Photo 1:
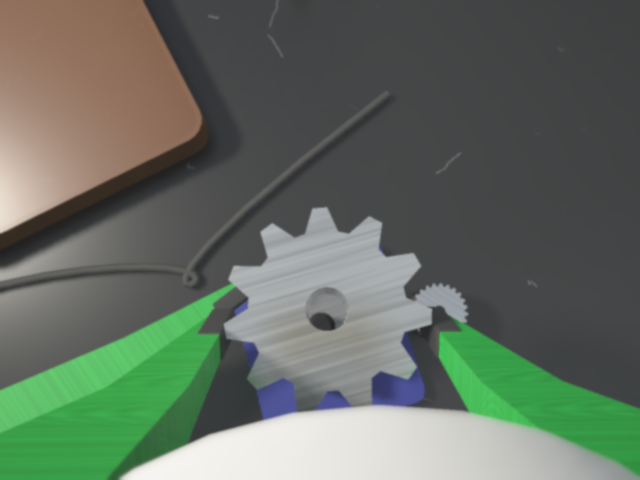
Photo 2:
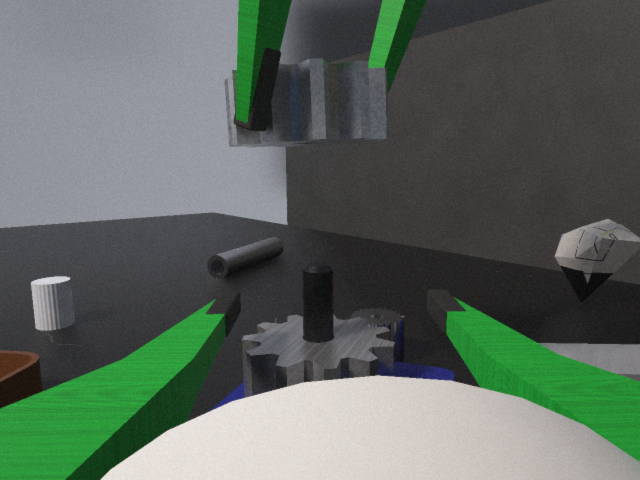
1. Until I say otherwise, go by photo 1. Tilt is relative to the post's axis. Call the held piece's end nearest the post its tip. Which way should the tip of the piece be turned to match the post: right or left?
Left

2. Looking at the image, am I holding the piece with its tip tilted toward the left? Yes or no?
No

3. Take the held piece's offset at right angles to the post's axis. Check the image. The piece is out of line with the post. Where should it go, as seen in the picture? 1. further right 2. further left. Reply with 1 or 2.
2

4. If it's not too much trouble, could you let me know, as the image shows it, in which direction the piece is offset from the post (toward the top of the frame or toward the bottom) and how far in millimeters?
Toward the top of the frame, 4.4 mm

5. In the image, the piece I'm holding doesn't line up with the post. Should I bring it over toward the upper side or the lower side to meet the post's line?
lower
